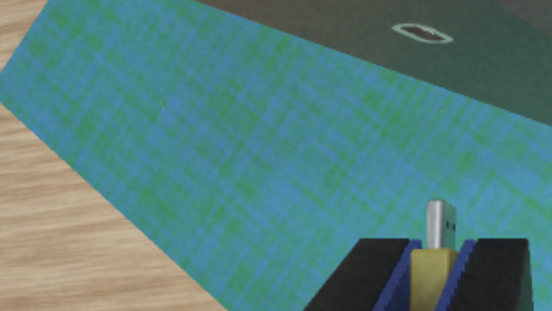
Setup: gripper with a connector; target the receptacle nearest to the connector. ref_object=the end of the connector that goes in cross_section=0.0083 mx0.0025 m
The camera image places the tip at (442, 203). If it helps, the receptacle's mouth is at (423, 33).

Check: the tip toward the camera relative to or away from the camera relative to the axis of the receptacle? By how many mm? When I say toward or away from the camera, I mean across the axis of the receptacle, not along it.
away, 5.9 mm
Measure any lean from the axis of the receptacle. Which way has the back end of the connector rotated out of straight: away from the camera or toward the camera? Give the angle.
Toward the camera, 5.8°
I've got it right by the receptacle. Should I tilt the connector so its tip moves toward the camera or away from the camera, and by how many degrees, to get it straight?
Tip toward the camera, 5.8°
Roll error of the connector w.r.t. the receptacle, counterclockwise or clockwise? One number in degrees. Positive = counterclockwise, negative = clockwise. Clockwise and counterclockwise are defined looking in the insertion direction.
-13.9
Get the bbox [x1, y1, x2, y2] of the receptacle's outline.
[400, 25, 444, 40]
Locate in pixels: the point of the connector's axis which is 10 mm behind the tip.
(440, 274)
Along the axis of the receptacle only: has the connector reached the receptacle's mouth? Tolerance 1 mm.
no
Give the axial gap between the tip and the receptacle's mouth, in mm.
23.4 mm
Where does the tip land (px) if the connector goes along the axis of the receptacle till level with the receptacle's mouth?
(447, 44)
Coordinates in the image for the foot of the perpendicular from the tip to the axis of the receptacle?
(416, 200)
